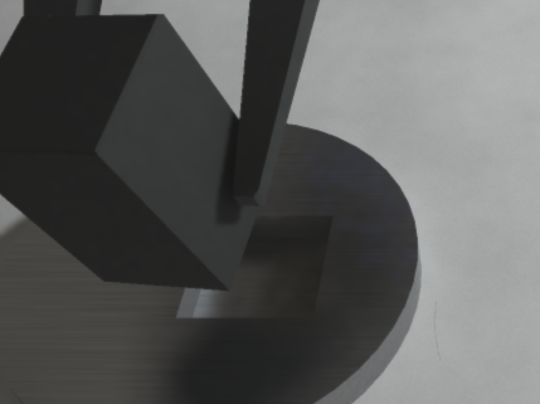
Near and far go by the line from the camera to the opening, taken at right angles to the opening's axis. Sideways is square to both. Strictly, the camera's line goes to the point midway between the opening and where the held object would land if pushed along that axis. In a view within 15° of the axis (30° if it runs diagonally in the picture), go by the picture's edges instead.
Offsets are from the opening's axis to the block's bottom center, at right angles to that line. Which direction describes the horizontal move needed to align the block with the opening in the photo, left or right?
Right
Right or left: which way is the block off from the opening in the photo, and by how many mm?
Left, 13.6 mm
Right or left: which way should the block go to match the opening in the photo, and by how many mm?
Right, 13.6 mm
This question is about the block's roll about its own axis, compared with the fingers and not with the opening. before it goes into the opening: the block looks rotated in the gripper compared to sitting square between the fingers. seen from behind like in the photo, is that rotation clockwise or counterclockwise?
clockwise
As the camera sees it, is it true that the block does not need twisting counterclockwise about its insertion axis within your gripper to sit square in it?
No
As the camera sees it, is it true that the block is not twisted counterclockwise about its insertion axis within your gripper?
Yes
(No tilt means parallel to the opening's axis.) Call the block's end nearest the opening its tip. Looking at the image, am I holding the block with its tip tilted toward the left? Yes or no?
No
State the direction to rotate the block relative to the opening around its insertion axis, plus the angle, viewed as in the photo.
counterclockwise, 10°
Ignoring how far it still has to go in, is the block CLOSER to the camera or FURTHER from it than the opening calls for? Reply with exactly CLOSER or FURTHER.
CLOSER
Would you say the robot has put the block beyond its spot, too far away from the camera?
No
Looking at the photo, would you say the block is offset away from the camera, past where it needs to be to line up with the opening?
No
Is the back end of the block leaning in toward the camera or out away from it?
toward
